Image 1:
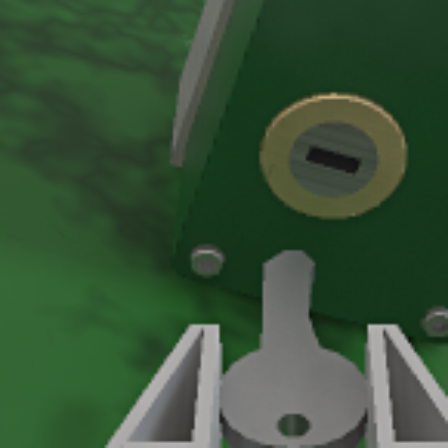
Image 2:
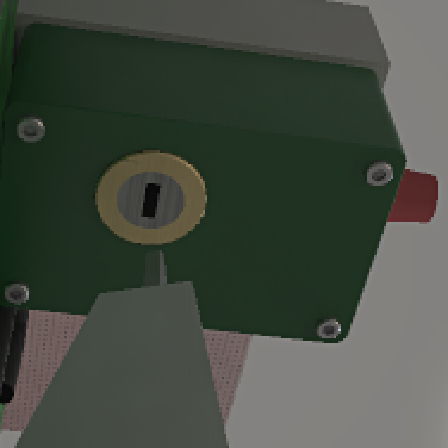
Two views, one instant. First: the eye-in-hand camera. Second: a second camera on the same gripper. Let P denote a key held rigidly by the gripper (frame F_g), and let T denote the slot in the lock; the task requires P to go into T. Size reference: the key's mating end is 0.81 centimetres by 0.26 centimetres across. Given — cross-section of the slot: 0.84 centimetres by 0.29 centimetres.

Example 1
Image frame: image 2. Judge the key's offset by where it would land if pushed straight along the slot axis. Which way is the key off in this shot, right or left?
It's off to the right.

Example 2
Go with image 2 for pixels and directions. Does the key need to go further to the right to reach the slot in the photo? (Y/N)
N

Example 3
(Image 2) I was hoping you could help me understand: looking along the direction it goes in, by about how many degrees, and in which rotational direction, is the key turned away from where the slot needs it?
19° counterclockwise

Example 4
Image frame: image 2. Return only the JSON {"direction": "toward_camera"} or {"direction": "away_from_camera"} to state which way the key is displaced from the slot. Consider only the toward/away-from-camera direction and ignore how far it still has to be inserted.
{"direction": "toward_camera"}

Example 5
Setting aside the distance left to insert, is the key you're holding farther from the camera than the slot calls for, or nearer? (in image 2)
Nearer
